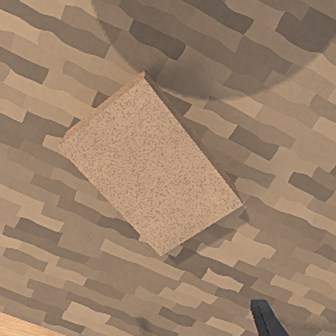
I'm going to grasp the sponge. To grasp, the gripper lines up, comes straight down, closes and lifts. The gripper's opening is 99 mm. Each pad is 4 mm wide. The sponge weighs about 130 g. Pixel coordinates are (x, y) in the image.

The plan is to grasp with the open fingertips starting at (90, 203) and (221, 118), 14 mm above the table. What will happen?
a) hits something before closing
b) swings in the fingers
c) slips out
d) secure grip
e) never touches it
d
